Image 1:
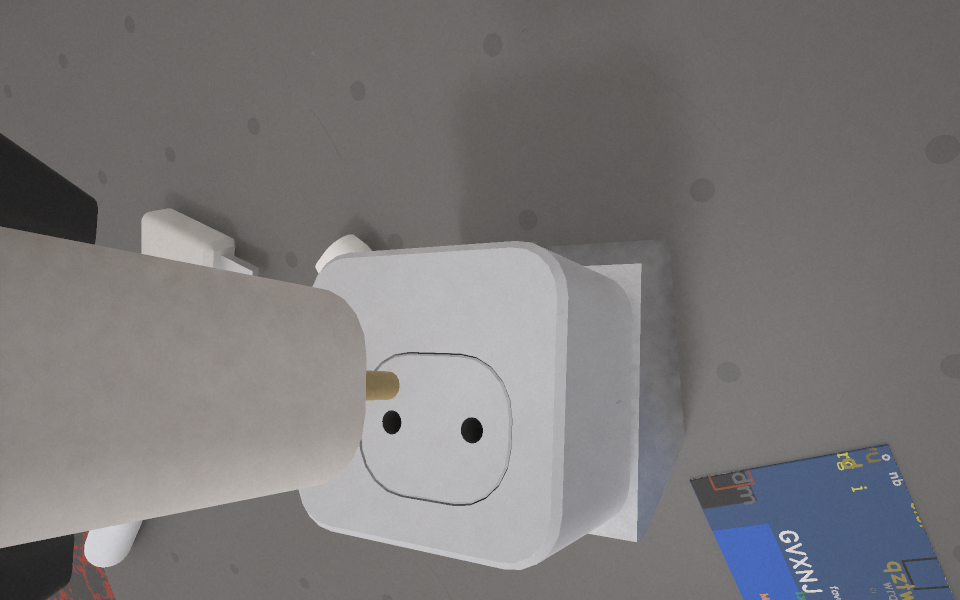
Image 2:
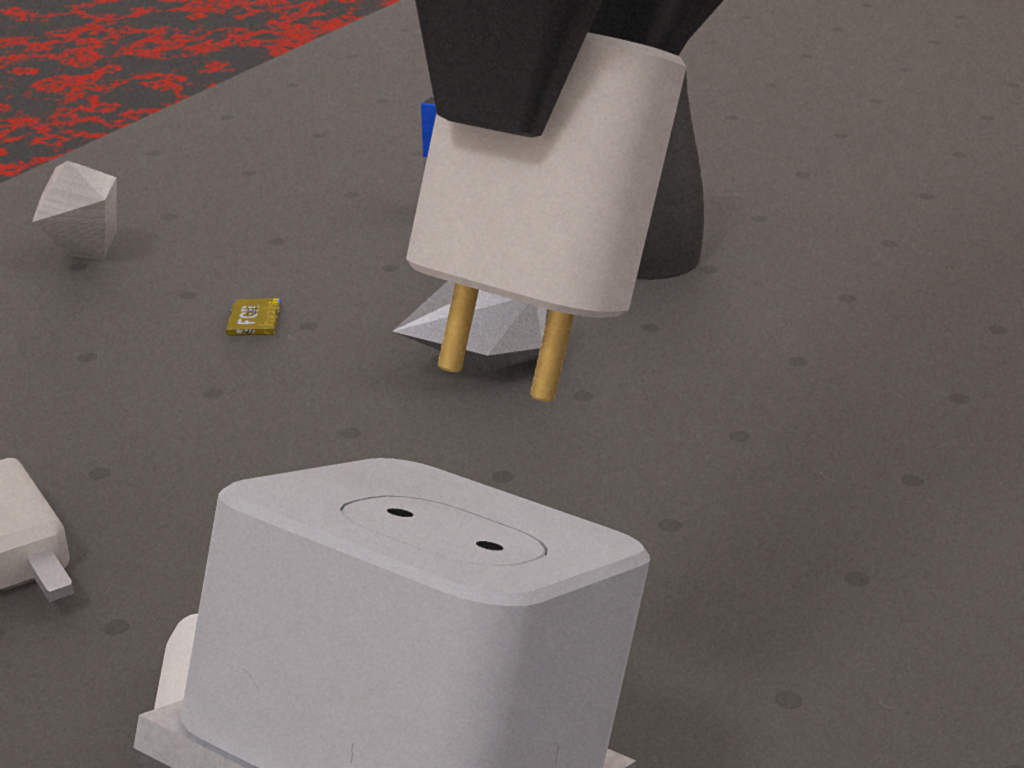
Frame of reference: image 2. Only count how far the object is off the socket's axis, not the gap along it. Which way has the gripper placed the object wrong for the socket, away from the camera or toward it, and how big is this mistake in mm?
Away from the camera, 7 mm.
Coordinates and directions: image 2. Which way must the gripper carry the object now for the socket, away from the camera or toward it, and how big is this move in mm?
Toward the camera, 7 mm.
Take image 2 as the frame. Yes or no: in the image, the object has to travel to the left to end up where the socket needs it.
Yes
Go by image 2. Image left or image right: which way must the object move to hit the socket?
Image left
